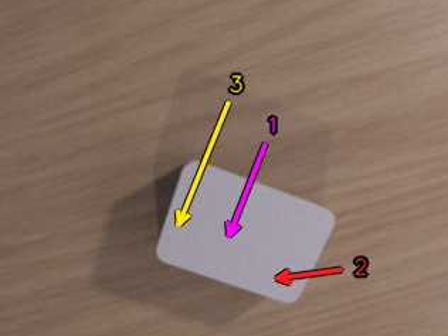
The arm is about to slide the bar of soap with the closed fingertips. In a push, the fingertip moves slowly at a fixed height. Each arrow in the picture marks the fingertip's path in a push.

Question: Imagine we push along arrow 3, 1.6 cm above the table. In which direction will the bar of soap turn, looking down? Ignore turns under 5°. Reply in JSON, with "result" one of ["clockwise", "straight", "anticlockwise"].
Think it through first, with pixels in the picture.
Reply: The push goes from (228, 102) to (179, 224).
In the picture, it goes mostly down.
The center of mass is at (241, 232).
The push's line passes left of the center of mass.
Pushing down, left of the center of mass, turns it counterclockwise.
Answer: {"result": "anticlockwise"}
